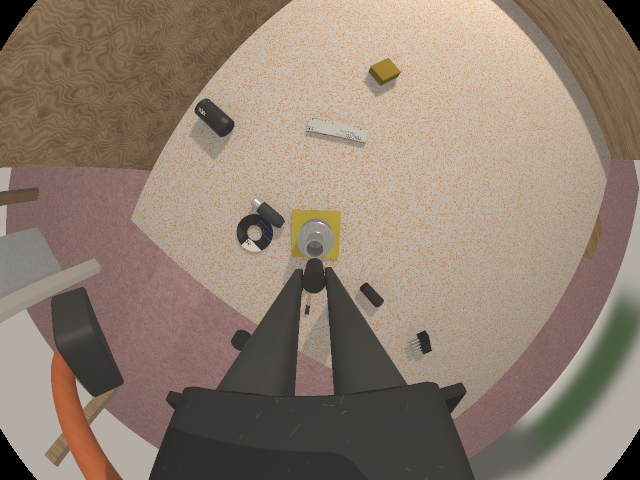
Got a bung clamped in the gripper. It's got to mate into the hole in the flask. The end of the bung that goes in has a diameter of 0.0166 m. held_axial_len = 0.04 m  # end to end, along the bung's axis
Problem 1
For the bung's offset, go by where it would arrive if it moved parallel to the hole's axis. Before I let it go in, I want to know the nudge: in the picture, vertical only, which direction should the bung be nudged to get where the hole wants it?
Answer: Up

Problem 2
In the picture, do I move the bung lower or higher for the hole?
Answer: Move it higher in the picture.
